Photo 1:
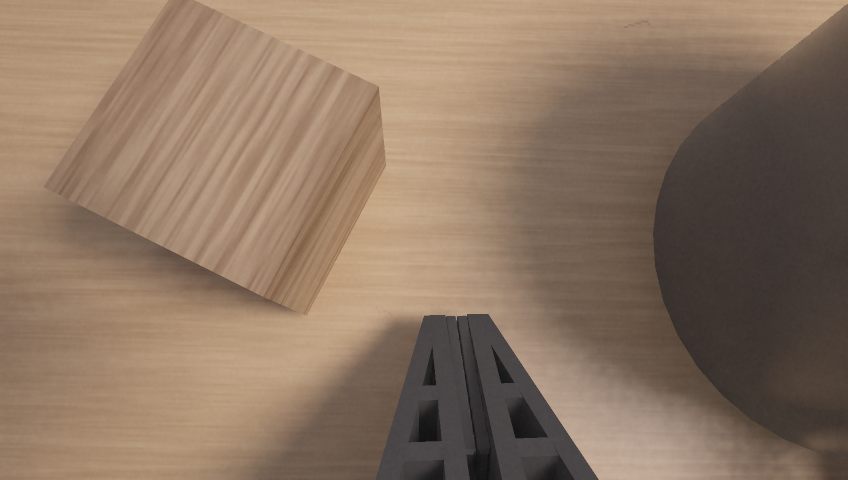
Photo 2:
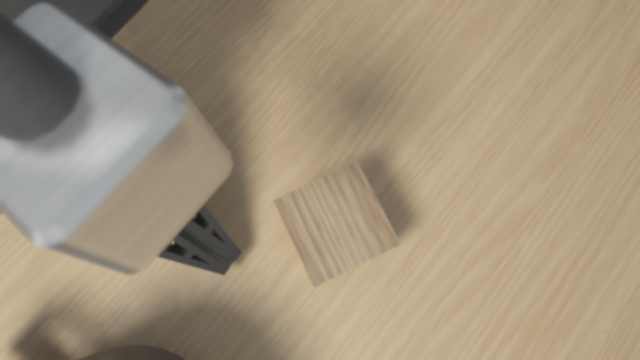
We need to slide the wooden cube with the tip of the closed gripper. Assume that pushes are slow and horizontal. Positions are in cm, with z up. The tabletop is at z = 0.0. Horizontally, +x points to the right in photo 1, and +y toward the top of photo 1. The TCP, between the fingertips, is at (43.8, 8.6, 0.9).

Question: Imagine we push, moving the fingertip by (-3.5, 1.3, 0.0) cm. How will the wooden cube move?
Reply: It slides, and turns clockwise by about 20° (seen from above).
